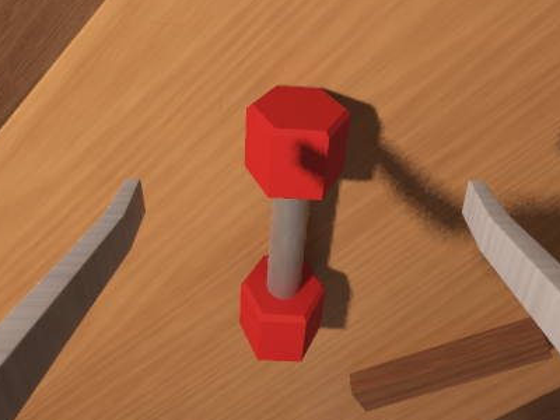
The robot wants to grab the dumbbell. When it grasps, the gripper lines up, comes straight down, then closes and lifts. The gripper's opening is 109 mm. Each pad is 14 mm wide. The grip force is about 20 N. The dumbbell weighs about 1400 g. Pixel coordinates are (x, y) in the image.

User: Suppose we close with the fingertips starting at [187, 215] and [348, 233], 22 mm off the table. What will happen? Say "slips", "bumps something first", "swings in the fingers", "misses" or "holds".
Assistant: holds
